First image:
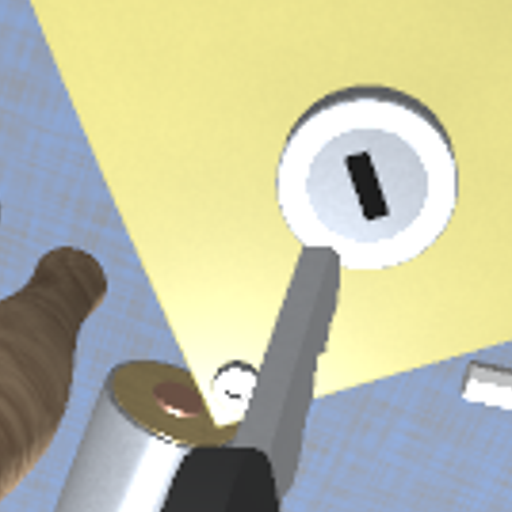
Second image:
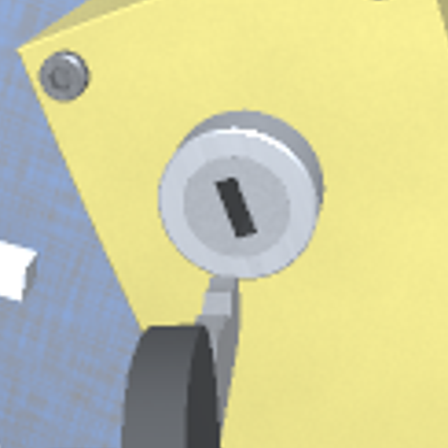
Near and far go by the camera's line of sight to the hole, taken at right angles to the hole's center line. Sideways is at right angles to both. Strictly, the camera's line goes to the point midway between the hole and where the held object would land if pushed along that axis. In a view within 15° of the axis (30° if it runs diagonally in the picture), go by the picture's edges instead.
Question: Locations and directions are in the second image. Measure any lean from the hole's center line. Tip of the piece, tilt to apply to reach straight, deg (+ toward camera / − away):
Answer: 13°
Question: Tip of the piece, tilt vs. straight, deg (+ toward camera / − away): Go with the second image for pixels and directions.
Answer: -13°
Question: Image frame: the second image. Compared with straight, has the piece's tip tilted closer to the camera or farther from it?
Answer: Farther from the camera.
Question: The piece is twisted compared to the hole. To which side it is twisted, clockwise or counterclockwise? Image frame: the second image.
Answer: Clockwise
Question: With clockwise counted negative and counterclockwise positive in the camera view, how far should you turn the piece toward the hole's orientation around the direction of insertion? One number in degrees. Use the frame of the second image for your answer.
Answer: +17°
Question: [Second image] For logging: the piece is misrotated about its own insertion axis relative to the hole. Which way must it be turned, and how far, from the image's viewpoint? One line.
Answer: counterclockwise 17 degrees
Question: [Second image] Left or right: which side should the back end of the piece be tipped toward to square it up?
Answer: Left
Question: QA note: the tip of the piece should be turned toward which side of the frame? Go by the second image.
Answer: Right
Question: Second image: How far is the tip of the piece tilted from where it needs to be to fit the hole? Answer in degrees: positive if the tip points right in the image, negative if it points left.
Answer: -2°
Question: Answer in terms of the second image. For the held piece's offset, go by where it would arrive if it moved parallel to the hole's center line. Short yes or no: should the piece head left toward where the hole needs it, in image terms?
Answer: Yes
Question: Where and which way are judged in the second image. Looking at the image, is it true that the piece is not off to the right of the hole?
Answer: No
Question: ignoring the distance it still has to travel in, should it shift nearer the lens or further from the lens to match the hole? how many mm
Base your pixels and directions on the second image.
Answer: further from the lens, 2 mm
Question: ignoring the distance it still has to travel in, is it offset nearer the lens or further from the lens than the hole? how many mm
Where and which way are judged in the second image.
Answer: nearer the lens, 2 mm
